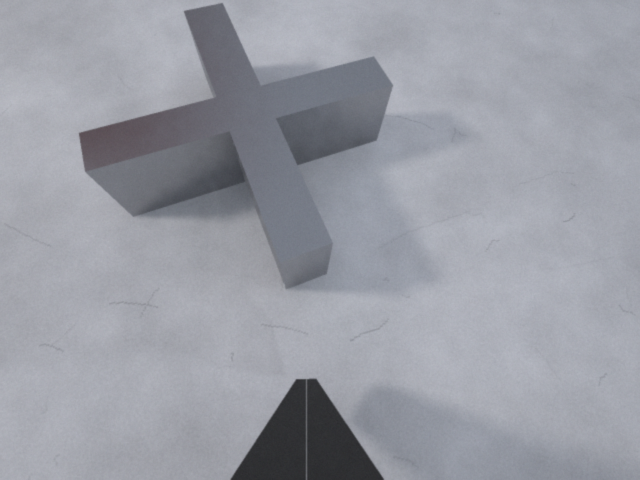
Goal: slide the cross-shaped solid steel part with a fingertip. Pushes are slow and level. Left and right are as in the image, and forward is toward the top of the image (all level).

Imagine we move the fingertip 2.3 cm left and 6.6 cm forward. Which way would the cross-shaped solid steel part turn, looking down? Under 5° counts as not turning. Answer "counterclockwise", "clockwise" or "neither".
neither

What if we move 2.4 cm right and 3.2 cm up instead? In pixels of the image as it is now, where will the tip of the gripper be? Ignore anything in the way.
[412, 404]
